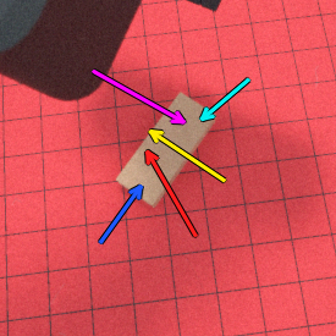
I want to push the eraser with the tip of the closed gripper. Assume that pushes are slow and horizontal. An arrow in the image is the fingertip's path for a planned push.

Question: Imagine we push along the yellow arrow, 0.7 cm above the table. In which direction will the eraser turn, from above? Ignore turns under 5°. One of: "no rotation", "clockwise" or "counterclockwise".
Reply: counterclockwise
